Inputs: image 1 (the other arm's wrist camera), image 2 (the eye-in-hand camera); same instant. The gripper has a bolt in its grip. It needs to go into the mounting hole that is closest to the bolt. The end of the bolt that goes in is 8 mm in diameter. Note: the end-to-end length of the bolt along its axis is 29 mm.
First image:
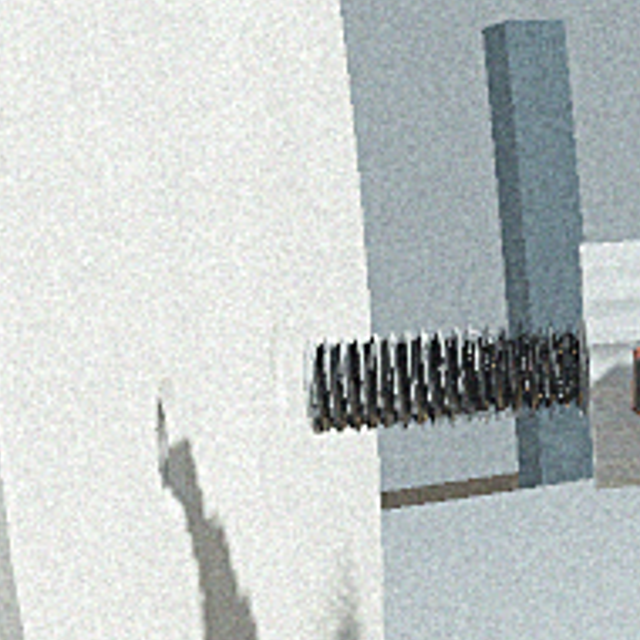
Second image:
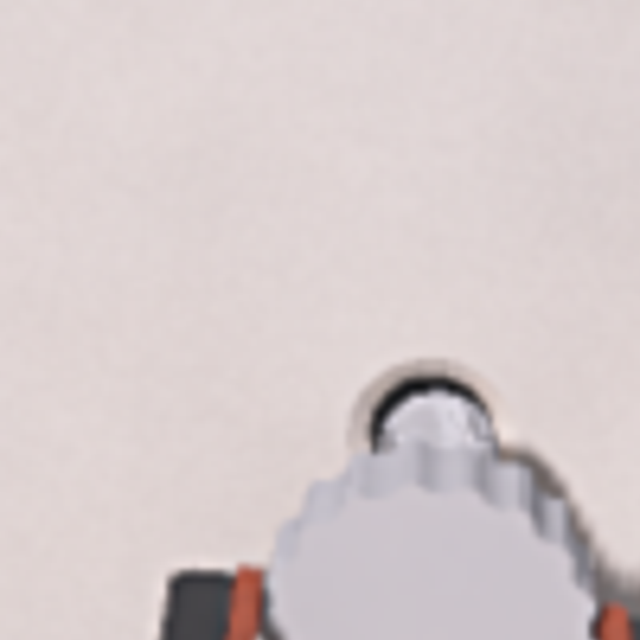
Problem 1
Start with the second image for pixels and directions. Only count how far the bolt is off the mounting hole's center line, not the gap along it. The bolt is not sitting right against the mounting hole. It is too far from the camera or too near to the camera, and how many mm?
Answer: Too near to the camera, by 4.0 mm.
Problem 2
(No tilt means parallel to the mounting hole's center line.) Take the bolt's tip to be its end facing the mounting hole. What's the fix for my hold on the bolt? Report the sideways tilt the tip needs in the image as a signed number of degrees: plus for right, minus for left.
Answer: -2°
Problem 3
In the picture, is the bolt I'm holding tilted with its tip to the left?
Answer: No
